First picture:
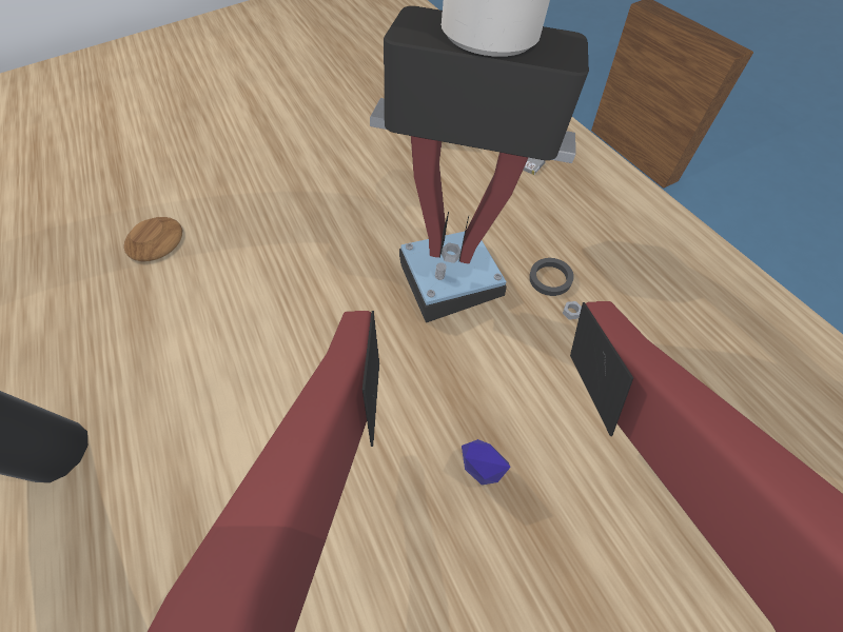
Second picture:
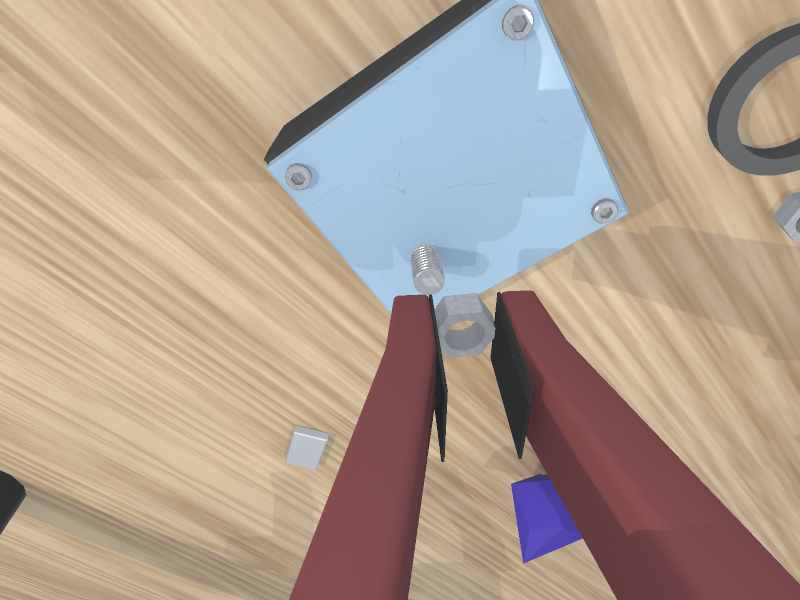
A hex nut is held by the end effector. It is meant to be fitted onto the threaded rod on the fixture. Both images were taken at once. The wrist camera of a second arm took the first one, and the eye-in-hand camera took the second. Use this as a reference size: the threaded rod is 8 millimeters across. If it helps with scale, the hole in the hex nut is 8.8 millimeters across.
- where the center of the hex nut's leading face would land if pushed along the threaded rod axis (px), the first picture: [448, 267]
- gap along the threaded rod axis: 13.9 mm
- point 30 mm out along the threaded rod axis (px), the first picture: [446, 238]
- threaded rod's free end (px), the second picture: [429, 282]
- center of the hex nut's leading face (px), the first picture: [450, 255]
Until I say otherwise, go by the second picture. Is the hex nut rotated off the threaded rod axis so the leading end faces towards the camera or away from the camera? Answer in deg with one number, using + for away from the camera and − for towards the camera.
-4
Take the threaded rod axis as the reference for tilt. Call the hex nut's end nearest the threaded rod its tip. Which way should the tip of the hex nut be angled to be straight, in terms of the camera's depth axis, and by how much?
Away from the camera, 4°
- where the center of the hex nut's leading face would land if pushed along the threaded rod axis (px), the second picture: [451, 282]
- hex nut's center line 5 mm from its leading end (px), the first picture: [451, 251]
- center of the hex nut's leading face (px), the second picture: [459, 315]
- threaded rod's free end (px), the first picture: [441, 266]
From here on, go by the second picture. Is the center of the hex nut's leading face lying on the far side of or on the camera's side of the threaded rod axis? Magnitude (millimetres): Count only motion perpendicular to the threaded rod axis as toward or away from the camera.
1.3 mm to the far side
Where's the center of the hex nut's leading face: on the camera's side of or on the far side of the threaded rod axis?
far side
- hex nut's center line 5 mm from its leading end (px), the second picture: [463, 330]
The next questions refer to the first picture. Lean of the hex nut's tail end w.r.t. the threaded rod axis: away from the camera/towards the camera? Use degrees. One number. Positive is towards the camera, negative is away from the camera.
3
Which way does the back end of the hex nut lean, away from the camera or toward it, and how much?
Toward the camera, 3 degrees.
